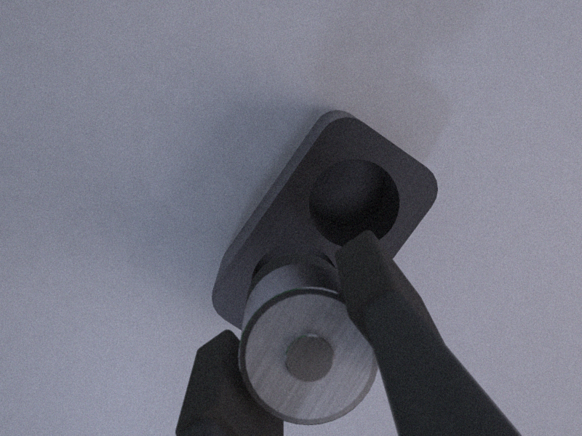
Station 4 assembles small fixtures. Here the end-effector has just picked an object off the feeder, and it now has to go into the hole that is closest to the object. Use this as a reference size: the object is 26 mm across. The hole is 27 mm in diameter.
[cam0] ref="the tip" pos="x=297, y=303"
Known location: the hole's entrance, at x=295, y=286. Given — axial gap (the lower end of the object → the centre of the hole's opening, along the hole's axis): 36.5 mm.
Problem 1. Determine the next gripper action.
Swing the object's back end 7 degrees away from the camera, pivoting on its tip. Shift the object 6.7 mm away from the camera. Then push it straight in.
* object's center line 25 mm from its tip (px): x=302, y=326
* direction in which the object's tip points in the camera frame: [-0.04, -0.09, 1.00]
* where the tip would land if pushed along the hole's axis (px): x=294, y=264
